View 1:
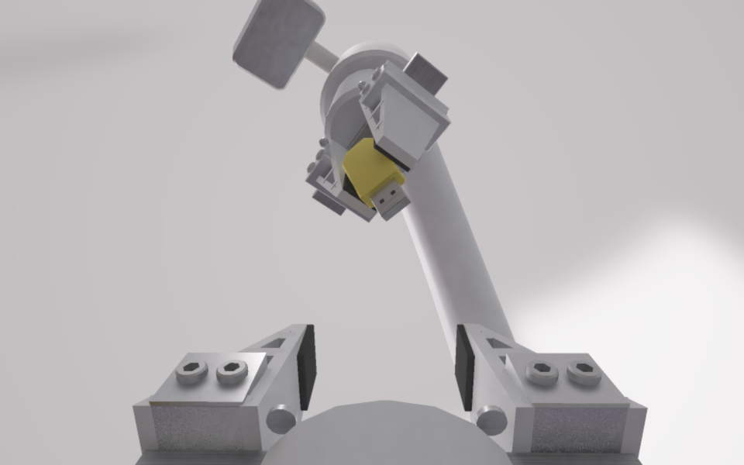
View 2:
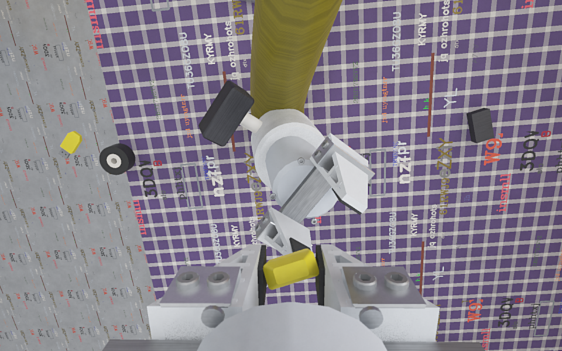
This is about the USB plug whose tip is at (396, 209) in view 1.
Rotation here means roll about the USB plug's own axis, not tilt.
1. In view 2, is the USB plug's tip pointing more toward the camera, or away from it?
away
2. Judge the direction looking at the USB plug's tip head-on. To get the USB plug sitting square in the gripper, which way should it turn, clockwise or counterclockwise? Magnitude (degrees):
counterclockwise, 17 degrees
